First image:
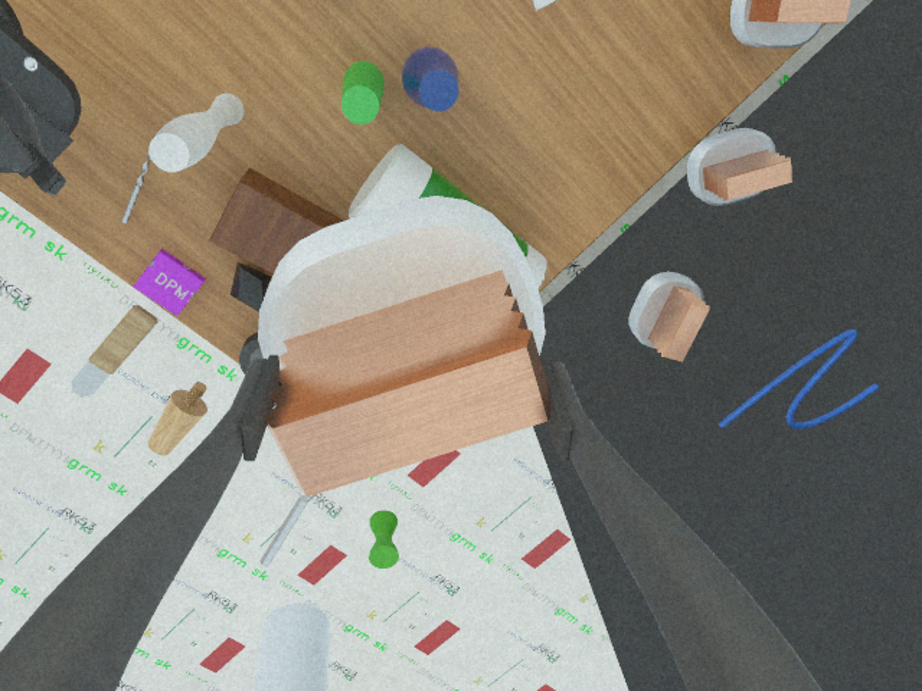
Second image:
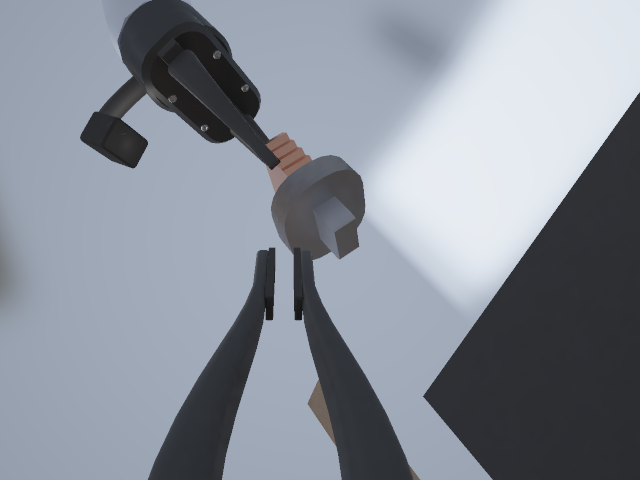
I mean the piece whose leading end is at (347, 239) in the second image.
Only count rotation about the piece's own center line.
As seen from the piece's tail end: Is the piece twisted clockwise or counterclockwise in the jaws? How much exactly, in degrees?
counterclockwise, 19°

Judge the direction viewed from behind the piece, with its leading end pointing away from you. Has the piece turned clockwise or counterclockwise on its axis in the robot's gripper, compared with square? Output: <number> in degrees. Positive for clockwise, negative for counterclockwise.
-19

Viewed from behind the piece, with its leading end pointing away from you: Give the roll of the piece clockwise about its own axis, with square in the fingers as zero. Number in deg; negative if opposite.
-19

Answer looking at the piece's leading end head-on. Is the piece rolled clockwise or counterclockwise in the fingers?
clockwise
